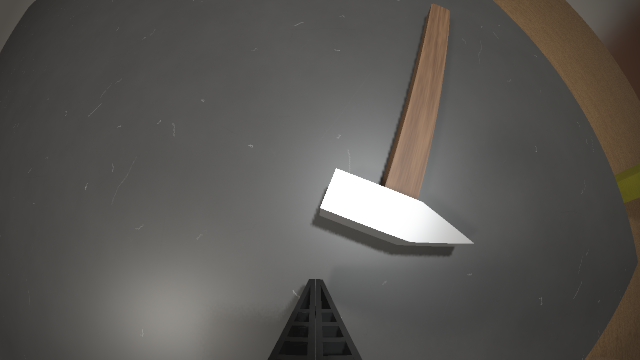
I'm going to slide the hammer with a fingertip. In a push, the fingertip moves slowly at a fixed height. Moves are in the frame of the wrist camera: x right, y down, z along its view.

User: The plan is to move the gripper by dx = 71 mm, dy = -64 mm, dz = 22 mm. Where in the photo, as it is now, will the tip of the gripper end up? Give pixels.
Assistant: (436, 169)

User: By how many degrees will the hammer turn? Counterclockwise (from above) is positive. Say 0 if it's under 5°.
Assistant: 18

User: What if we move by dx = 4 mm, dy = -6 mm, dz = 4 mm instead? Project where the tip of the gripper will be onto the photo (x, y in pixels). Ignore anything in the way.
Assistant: (322, 281)

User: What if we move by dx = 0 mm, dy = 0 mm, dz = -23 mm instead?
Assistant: (314, 316)

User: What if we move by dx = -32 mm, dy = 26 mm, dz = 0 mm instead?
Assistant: (256, 332)
